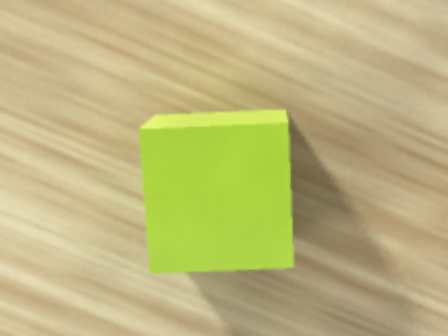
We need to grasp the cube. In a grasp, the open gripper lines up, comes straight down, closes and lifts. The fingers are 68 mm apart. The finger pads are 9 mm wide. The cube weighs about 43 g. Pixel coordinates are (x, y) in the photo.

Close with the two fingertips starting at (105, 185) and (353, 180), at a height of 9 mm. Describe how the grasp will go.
It's held firmly, and lifts cleanly.
